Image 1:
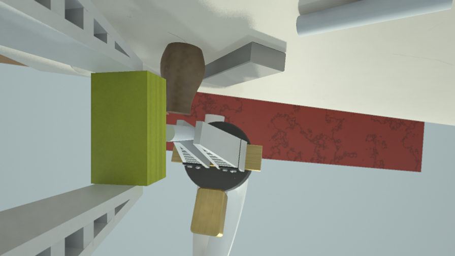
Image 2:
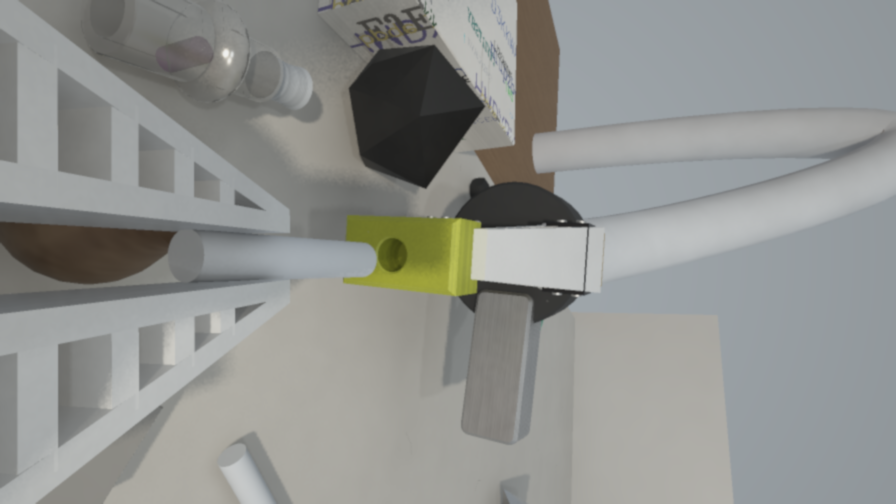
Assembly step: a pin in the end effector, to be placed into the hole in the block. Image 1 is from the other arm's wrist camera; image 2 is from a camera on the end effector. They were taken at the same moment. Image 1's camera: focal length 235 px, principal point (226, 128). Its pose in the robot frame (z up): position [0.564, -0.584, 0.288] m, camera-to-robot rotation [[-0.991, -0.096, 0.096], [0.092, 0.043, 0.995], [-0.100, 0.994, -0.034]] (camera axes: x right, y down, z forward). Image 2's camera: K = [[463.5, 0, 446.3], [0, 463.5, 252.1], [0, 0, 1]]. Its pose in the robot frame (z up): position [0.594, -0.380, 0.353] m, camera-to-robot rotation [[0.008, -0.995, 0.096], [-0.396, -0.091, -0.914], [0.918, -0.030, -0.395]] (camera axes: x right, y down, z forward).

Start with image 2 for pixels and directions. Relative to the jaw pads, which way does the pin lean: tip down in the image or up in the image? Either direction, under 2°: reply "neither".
neither
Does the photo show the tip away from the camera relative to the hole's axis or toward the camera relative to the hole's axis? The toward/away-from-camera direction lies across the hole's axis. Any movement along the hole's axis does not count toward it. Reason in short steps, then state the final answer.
Image 2: tip at (362, 259), hole at (390, 255)
Image 1: tip at (166, 133), hole at (144, 125)
Let g be the gap along the axis, d the offset away from image 2's camera, and s the offset downward in image 2
s ≈ 1.3 mm
In image 2 it looks 6.9 mm out along the axis: 0.55 g + 0.84 d - 0.01 s = 6.9
In image 1 it looks 3.5 mm across the axis (down is positive): -1.0 d + 0.03 s = 3.5
Solving: g = 17.9 mm, d = -3.5 mm
Answer: toward
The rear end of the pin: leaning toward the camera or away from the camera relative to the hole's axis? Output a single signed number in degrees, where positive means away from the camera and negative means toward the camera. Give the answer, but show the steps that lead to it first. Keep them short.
If it were straight, the pin would be seen about 37° from end-on
It's seen about 35° from end-on
Its rear end leans 37 - 35 = 2° toward the camera, so its tip points away from the camera
Answer: -2
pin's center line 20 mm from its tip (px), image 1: (181, 133)
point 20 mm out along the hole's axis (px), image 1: (166, 125)
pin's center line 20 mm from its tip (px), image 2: (305, 258)
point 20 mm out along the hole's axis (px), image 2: (345, 254)
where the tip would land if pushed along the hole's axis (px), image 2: (401, 259)
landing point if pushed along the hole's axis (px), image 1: (147, 133)
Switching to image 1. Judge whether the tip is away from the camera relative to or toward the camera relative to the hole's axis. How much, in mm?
1.1 mm toward
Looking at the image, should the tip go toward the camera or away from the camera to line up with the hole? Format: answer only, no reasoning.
away
